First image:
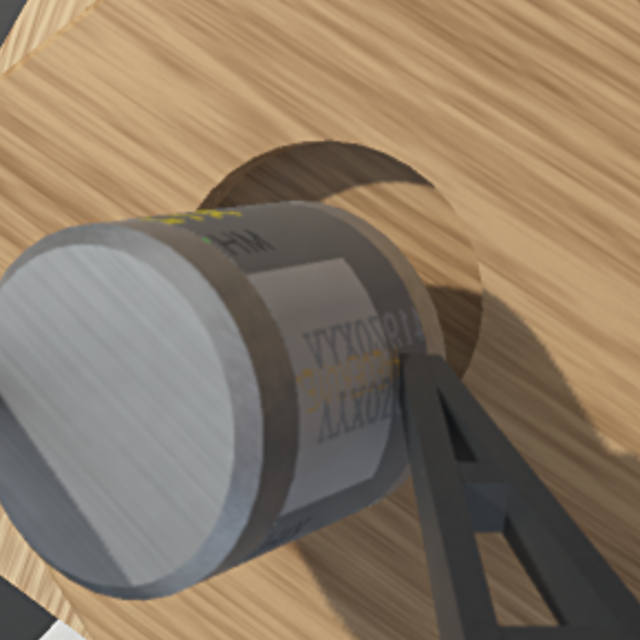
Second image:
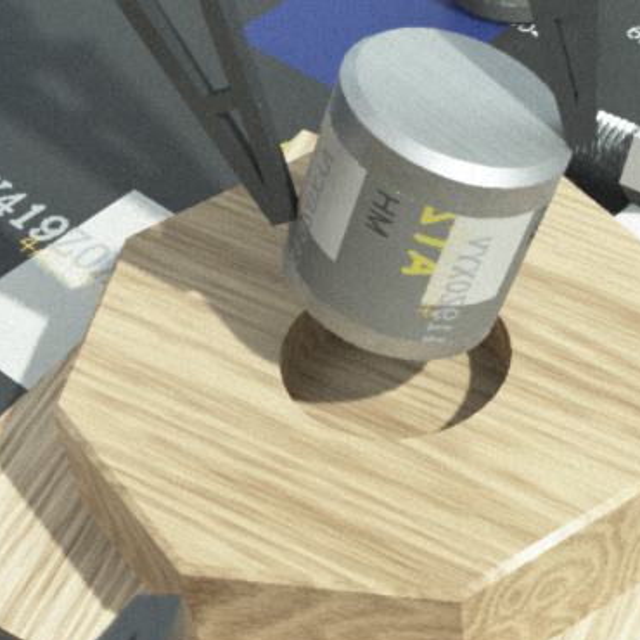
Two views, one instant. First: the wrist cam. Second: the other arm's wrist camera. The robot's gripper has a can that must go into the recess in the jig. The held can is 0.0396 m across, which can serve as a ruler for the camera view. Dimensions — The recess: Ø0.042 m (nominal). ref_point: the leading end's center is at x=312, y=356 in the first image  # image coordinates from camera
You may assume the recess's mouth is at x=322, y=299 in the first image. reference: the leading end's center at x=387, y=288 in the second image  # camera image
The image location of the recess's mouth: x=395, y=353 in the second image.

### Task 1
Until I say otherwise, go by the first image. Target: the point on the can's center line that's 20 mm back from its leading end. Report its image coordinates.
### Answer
x=219, y=381
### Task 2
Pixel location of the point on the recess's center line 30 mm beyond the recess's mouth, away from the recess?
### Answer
x=271, y=324
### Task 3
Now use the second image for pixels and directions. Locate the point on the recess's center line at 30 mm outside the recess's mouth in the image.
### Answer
x=382, y=225
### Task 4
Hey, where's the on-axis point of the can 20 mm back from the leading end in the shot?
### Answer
x=421, y=202
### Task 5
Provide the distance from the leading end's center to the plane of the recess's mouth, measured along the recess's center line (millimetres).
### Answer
10.2
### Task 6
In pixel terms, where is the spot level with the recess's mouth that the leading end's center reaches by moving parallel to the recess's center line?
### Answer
x=391, y=329
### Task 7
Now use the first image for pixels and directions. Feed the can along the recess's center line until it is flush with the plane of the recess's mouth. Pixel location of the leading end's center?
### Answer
x=328, y=346
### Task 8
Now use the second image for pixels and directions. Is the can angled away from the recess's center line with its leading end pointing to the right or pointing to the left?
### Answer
Left
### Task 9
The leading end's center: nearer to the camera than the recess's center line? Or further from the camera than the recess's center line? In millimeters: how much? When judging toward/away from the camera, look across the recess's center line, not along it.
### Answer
6.3 mm further
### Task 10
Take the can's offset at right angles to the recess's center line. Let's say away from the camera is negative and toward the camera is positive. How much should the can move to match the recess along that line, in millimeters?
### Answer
+6.3 mm
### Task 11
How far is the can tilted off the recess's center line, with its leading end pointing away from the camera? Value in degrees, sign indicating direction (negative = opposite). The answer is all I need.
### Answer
0
